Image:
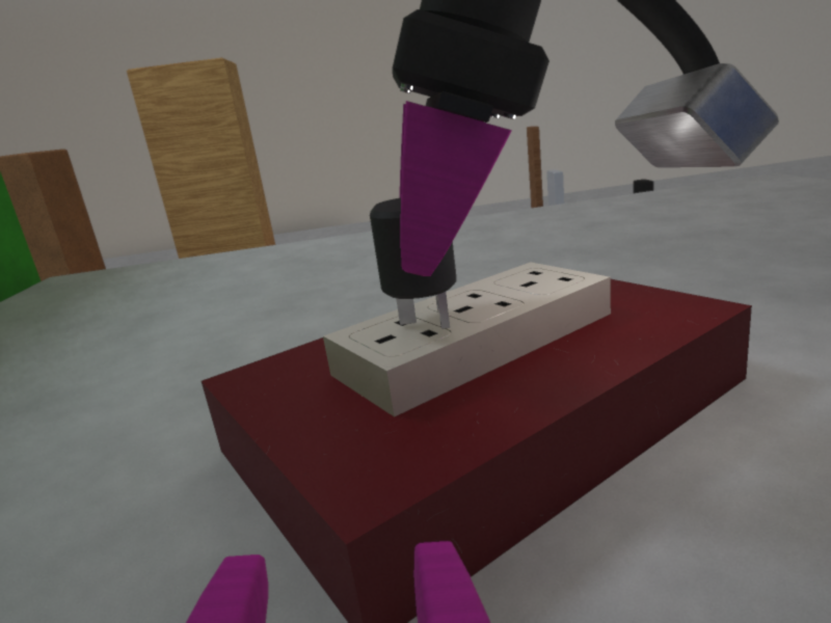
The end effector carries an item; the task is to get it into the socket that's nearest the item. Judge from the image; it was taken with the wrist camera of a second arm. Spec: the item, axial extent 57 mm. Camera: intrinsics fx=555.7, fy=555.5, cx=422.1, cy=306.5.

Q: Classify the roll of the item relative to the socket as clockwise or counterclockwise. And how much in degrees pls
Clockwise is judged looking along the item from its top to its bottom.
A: clockwise, 33.3°
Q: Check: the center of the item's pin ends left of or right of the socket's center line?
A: right
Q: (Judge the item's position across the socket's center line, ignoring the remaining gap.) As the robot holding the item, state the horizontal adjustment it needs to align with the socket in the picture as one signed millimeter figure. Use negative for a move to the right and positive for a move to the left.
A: +13 mm
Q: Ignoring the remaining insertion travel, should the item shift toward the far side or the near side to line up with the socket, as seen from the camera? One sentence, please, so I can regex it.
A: It should shift toward the near side.
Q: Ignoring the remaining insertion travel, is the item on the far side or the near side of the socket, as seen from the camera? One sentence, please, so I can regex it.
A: It is on the far side.
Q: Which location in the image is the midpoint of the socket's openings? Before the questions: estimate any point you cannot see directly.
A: (398, 334)
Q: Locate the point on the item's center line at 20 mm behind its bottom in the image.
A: (418, 281)
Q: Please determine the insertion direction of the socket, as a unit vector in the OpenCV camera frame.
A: [0.12, 0.94, 0.33]
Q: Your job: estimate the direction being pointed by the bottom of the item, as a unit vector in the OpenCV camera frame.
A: [0.12, 0.94, 0.33]
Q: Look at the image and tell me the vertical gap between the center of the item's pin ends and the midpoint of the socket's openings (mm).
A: 2 mm
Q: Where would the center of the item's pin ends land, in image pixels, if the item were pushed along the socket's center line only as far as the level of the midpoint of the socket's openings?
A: (424, 324)
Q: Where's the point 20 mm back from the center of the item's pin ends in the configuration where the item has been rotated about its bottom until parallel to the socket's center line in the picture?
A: (418, 281)
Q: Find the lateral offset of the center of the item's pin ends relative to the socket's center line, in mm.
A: 15 mm
